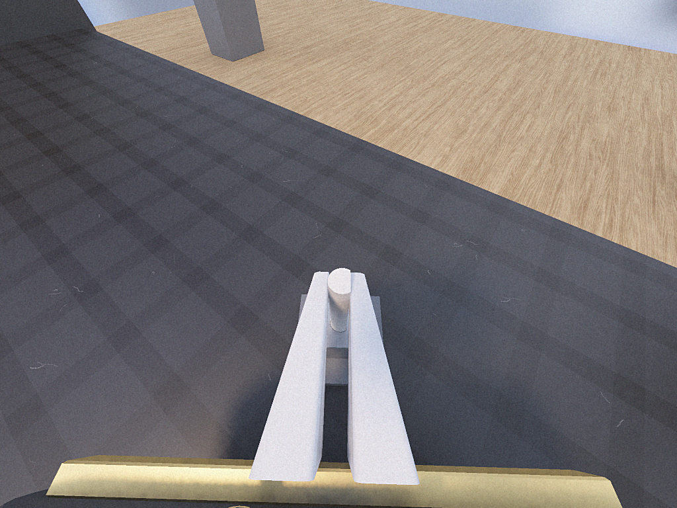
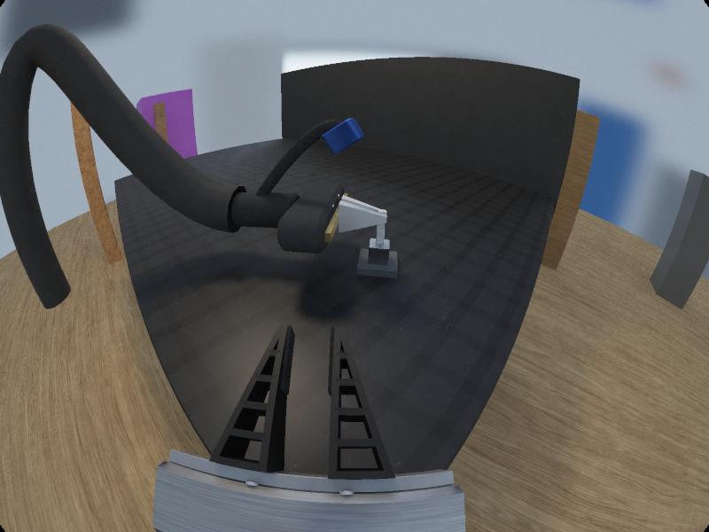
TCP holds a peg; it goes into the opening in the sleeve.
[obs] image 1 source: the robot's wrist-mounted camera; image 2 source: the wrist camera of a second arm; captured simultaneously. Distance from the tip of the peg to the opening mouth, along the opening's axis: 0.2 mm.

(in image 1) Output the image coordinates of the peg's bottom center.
(340, 321)
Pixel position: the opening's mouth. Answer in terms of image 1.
(340, 321)
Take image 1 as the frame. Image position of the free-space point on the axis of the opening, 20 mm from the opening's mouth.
(341, 304)
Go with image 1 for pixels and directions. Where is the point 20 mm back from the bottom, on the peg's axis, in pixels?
(341, 304)
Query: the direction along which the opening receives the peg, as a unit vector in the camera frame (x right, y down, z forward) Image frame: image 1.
[-0.01, 0.56, 0.83]
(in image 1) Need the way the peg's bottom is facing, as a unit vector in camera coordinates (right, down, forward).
[-0.01, 0.56, 0.83]
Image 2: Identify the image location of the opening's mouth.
(379, 243)
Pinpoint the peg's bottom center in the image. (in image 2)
(379, 243)
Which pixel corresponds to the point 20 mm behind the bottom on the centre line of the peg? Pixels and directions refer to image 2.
(381, 227)
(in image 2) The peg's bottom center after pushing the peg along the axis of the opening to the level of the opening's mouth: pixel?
(379, 243)
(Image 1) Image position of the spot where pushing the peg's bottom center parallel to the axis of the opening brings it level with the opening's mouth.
(340, 321)
